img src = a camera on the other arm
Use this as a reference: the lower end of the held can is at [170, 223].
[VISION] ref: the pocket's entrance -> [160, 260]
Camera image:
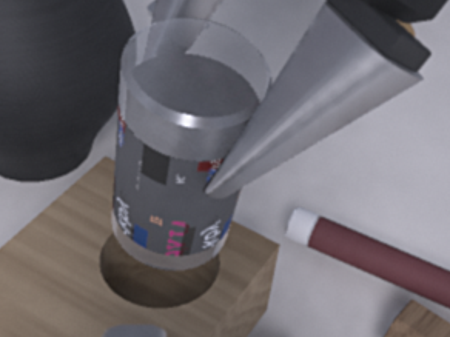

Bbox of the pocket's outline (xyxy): [99, 216, 219, 308]
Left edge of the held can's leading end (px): [117, 219]
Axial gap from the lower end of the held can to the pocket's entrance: 15 mm
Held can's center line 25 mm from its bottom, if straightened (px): [171, 173]
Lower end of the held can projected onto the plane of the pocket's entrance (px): [169, 250]
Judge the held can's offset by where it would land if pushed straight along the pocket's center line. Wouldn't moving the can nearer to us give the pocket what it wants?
Yes
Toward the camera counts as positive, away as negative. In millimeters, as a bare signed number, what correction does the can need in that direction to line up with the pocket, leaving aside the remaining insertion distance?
5
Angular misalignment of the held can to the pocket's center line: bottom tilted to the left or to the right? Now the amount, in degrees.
Left, 5.2°
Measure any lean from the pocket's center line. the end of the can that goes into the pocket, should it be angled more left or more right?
right
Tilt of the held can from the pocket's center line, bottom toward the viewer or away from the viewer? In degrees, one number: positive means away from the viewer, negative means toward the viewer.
7.8
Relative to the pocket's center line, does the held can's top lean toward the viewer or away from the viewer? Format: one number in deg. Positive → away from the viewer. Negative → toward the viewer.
-7.8
